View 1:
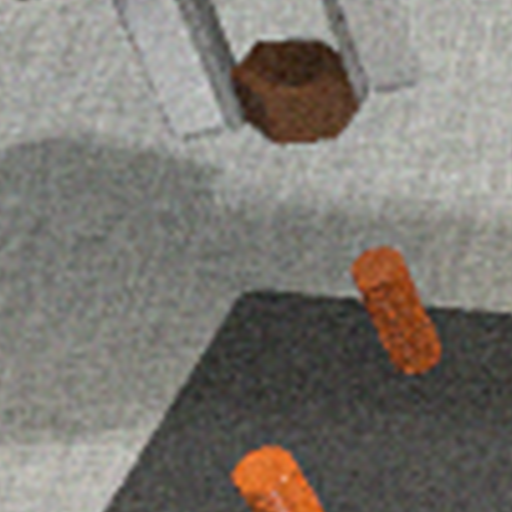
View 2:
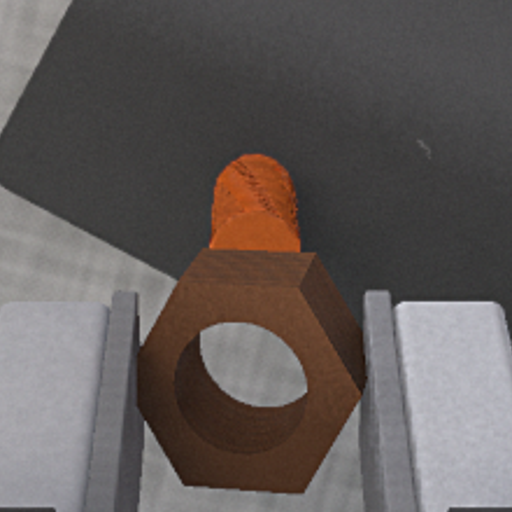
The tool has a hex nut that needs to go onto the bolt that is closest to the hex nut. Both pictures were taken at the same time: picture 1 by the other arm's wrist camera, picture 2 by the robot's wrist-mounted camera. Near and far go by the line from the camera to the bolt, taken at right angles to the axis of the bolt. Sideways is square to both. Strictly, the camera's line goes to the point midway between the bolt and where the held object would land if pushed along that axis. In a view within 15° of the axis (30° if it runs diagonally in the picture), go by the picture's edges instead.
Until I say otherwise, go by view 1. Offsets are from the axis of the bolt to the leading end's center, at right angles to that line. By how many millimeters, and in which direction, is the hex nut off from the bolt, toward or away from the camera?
4 mm toward the camera
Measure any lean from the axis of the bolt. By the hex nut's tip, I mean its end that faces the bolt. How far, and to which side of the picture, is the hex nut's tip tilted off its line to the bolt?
11.5° to the left
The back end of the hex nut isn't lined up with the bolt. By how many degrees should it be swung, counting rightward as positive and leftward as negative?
-11.5°
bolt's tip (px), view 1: [376, 264]
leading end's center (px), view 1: [301, 114]
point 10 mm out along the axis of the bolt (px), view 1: [357, 222]
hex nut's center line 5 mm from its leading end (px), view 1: [296, 87]
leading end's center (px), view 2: [261, 345]
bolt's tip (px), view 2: [255, 255]
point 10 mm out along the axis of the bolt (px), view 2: [255, 287]
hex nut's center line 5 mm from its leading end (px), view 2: [249, 370]
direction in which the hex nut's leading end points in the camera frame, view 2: [0.20, -0.11, 0.97]
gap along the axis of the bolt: 36 mm
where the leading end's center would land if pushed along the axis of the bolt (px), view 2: [259, 217]
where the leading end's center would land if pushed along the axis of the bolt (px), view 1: [376, 279]
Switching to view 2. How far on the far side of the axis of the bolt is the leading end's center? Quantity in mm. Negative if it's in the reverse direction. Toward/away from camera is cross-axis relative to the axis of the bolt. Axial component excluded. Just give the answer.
-4
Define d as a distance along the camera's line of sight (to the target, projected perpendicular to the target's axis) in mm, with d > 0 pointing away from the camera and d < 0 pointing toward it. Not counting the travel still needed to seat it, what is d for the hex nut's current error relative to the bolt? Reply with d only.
-4
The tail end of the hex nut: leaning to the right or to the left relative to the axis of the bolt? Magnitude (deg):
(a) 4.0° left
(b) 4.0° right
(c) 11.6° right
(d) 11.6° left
d
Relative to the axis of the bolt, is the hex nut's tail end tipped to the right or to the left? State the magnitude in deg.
11.6° left
